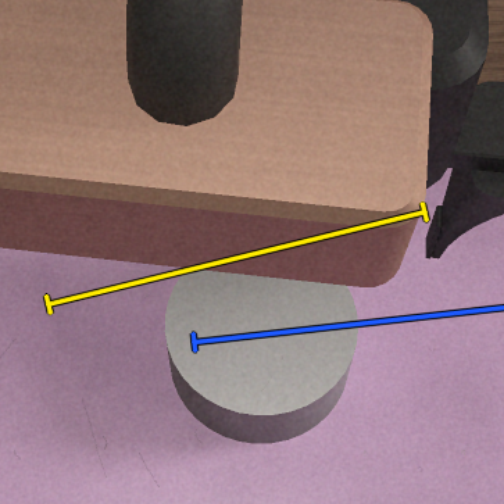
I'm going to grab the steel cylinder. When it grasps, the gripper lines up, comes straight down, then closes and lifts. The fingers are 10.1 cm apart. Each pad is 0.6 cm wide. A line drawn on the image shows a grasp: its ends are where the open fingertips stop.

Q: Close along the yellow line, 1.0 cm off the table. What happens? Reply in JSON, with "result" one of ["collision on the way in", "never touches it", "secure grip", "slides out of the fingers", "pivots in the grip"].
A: {"result": "slides out of the fingers"}
